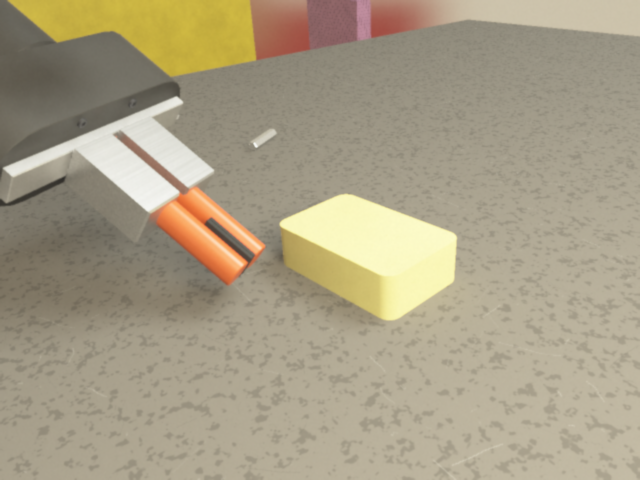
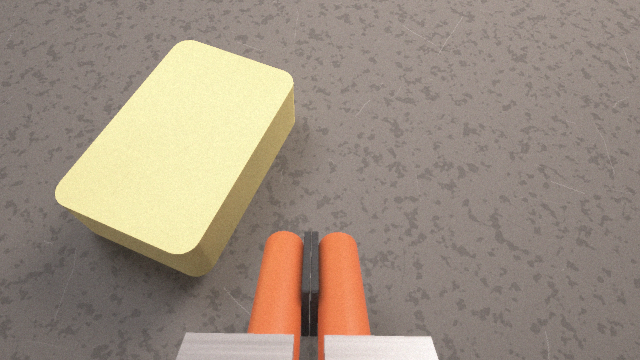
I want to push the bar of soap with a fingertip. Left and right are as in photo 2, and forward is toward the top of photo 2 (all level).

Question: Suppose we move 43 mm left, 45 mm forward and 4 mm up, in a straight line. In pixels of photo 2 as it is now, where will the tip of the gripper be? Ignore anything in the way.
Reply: (194, 130)

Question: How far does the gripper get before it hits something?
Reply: About 22 mm
